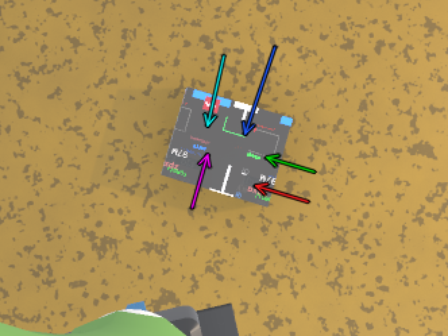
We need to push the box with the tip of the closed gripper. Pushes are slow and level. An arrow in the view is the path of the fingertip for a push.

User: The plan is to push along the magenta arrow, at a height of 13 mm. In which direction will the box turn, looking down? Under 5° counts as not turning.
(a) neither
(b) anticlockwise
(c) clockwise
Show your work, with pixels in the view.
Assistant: The push goes from [192, 207] to [207, 155].
In the view, it goes mostly up.
The center of mass is at [225, 146].
The push's line passes left of the center of mass.
Pushing up, left of the center of mass, turns it clockwise.
Answer: c
